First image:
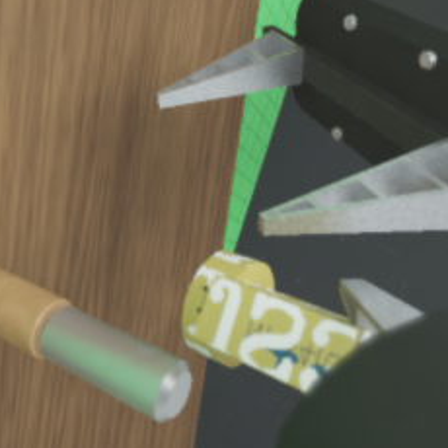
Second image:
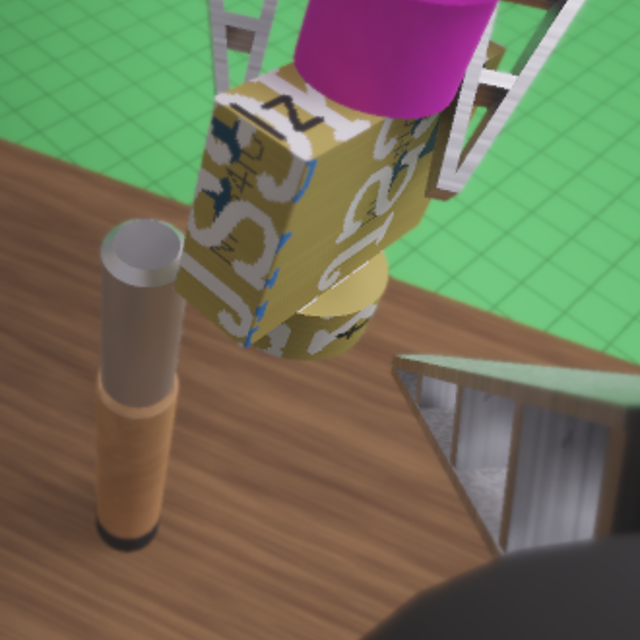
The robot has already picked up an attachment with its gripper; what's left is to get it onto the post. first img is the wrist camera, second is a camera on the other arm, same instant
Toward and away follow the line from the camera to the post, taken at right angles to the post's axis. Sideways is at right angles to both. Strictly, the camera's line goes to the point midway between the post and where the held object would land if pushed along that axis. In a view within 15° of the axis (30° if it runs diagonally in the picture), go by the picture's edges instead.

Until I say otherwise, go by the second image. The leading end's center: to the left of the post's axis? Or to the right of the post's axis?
right

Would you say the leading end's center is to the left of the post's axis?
no

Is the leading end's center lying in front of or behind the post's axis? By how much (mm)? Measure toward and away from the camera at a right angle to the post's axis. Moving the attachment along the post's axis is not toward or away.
9.4 mm in front

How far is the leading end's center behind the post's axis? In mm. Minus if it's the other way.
-9.4

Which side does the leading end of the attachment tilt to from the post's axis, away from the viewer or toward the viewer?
toward

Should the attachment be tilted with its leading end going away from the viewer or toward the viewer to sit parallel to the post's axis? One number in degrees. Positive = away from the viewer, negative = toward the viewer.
6

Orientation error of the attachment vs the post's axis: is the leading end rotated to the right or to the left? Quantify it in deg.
3 deg left

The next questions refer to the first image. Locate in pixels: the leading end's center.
(212, 299)

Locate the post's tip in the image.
(179, 394)

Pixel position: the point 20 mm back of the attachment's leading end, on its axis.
(288, 331)

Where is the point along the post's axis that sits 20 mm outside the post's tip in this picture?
(253, 433)

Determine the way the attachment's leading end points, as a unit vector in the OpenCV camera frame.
[-0.78, -0.16, 0.61]

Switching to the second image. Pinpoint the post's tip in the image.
(146, 243)

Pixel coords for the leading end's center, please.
(287, 299)

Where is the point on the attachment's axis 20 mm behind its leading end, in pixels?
(325, 198)

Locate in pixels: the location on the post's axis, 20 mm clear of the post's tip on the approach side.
(153, 151)

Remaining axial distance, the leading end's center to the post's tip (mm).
3.5 mm

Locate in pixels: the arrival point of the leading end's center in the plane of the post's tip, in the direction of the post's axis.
(283, 313)

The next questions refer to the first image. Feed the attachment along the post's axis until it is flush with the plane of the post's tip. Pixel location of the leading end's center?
(200, 294)

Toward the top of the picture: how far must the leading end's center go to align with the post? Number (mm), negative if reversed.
-23.0

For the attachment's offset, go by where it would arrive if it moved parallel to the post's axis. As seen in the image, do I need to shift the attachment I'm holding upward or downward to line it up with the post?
downward

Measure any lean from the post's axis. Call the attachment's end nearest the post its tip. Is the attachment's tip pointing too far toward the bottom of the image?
No

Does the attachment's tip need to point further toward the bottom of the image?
Yes
